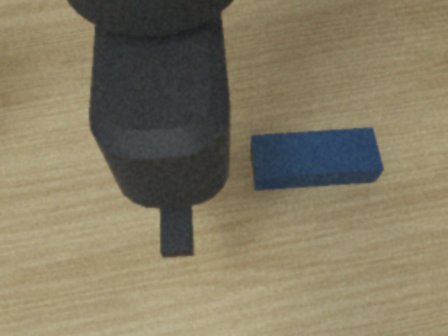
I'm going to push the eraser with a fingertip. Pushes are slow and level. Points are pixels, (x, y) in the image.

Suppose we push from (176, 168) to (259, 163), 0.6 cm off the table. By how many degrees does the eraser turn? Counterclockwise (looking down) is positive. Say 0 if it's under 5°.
0
